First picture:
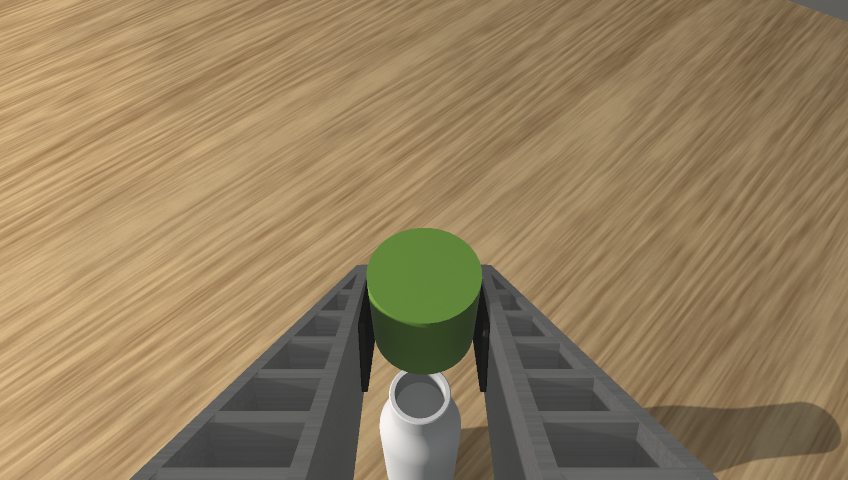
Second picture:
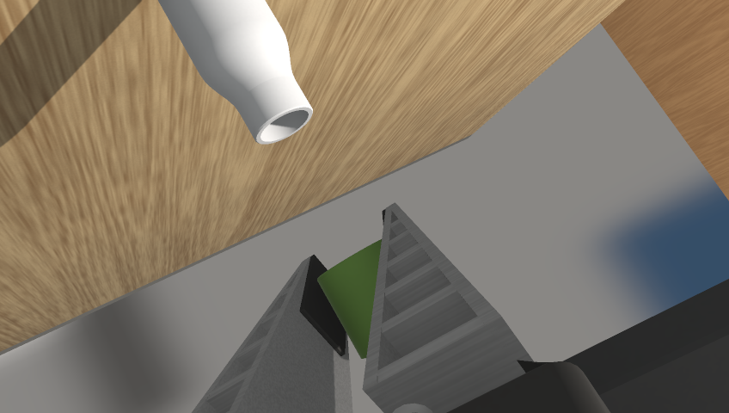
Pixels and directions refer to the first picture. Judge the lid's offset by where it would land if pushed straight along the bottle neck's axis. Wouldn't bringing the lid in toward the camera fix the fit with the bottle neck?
No
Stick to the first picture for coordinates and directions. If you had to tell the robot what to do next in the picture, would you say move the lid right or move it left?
I'd say move it left.
